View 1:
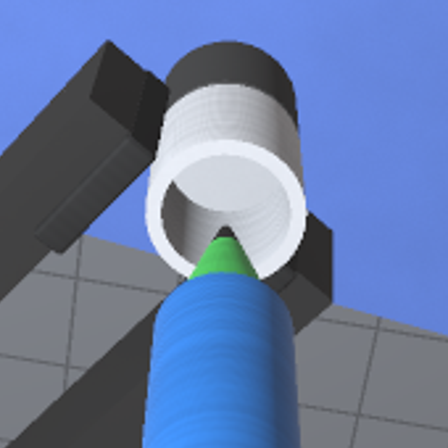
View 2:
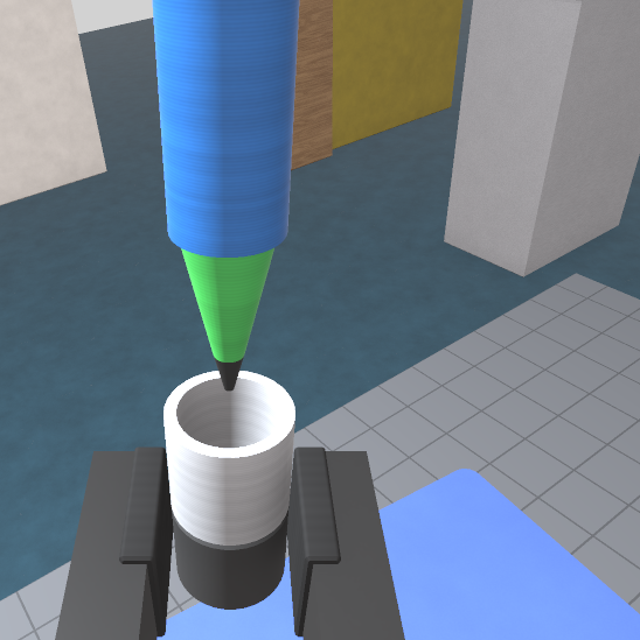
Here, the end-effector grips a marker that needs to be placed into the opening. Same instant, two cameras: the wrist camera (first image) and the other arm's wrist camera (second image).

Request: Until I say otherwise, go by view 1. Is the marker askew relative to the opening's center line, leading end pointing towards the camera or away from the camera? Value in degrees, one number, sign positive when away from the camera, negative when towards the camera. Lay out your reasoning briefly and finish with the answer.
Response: Leading end at (225, 230)
50 mm back along its center line: (222, 424)
If it were straight, that would be at (222, 424)
The difference has a component of 0.0 px away from the camera
At about 7.56 px/mm, that's 0.0 / 7.56 = 0.0 mm
Its tail end leans asin(0.0 / 50) = 0° that way
=> 0
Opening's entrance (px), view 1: (226, 215)
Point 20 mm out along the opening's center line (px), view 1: (224, 279)
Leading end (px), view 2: (229, 388)
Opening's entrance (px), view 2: (229, 410)
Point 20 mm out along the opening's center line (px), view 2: (228, 314)
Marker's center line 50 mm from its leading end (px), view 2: (226, 80)
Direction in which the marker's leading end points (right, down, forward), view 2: [0.01, 0.81, 0.59]
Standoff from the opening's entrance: 5.1 mm
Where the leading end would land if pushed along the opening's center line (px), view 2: (229, 410)
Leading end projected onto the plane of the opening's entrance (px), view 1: (226, 215)
